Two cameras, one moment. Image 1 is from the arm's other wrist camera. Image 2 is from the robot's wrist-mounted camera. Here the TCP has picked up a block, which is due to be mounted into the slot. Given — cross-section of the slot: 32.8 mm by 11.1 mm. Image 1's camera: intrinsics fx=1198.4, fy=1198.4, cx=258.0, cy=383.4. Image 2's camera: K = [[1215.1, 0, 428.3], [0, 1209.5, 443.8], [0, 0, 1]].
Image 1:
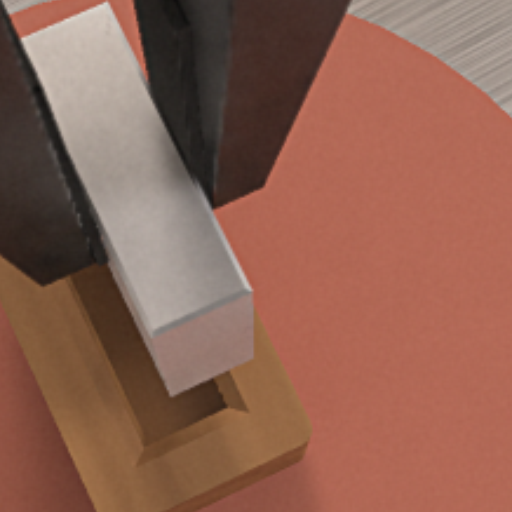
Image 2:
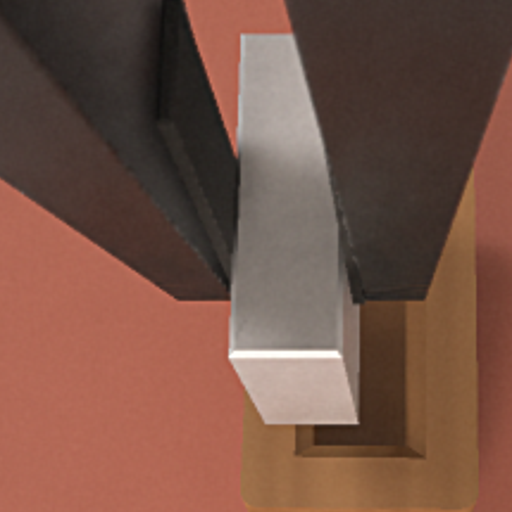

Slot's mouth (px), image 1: (126, 302)
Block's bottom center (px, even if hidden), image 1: (152, 253)
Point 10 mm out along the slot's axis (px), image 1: (115, 284)
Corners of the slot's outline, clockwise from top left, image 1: (28, 202), (111, 163), (227, 405), (142, 446)
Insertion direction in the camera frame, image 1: [0.01, 0.14, 0.99]
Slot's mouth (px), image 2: (362, 309)
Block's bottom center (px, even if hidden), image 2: (315, 286)
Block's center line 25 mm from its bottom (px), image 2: (290, 191)
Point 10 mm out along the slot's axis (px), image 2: (362, 274)
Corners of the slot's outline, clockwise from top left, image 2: (319, 185), (409, 187), (408, 441), (312, 440)
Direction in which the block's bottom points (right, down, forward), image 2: [0.00, 0.22, 0.98]
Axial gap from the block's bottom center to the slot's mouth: 9.7 mm
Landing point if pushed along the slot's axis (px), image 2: (318, 319)
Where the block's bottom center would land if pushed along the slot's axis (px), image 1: (160, 273)
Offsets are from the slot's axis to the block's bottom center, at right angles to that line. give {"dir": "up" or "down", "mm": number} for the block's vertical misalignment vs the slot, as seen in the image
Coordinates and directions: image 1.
{"dir": "up", "mm": 3.5}
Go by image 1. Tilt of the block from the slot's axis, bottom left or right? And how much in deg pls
Left, 1 deg
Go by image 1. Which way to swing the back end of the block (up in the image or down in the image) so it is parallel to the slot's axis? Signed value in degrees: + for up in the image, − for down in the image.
-5
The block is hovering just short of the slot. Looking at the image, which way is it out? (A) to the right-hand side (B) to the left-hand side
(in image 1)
A
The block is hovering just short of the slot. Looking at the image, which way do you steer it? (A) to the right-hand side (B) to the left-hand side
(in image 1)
B
